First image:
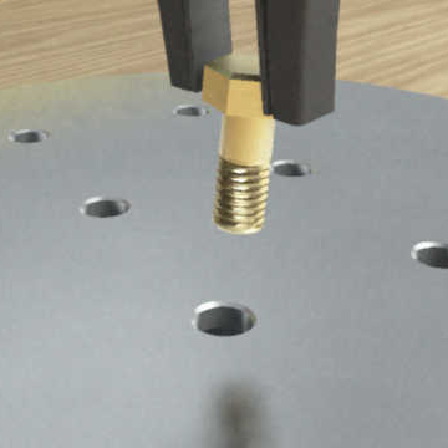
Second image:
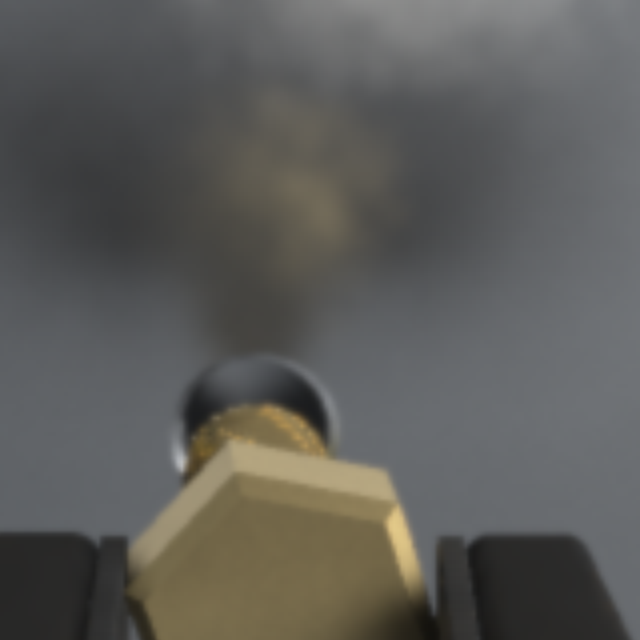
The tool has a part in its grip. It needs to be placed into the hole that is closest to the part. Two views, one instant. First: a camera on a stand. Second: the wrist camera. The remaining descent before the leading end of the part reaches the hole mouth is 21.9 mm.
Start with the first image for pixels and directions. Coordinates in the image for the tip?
(237, 223)
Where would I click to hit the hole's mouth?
(223, 318)
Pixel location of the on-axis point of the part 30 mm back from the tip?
(251, 95)
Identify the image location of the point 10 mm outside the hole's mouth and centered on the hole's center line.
(224, 277)
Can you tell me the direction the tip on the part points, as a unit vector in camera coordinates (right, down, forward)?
[-0.10, 0.98, 0.18]
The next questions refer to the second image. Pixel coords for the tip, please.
(255, 475)
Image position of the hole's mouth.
(255, 434)
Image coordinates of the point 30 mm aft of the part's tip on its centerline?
(280, 595)
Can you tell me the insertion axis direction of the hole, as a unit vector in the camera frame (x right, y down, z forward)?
[-0.01, -0.23, 0.97]
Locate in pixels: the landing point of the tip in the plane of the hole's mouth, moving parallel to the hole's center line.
(255, 393)
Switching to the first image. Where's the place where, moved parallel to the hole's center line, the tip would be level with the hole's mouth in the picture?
(235, 312)
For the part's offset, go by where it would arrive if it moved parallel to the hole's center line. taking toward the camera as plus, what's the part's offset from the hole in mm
-2.6 mm
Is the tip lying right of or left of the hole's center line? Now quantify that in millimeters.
Right, 2.7 mm
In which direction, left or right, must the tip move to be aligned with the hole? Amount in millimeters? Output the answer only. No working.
Left, 2.7 mm
